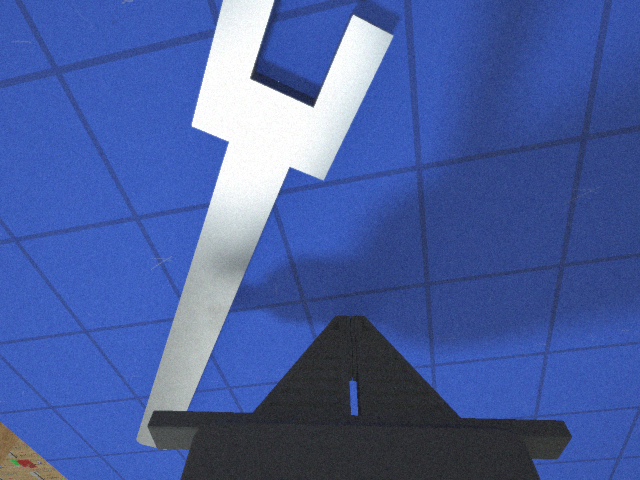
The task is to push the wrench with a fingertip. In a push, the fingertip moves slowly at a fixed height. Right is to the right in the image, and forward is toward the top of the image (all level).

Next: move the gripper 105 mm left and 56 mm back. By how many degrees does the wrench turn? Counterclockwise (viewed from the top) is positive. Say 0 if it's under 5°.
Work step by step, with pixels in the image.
The push goes from (349, 321) to (138, 396).
In the image, it goes mostly left.
The center of mass is at (213, 281).
The push's line passes below the center of mass.
Pushing left, below the center of mass, turns it clockwise.
Answer: -13
